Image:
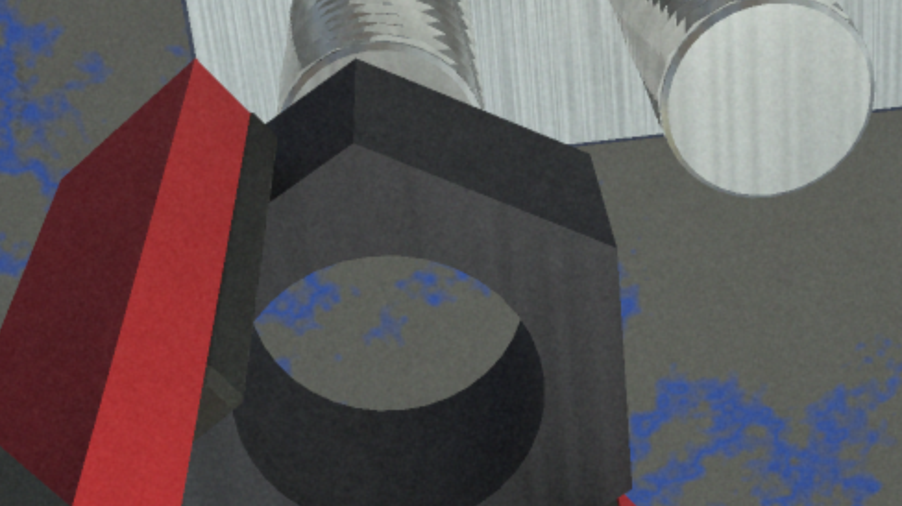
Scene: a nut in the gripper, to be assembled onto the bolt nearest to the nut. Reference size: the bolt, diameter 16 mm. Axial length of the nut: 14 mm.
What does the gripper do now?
It's lined up and straight, so guide it straight on.
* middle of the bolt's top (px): (381, 146)
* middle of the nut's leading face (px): (386, 289)
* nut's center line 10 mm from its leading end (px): (387, 367)
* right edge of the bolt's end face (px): (480, 145)
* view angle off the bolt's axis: 21 degrees
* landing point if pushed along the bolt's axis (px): (384, 143)
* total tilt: 0 degrees
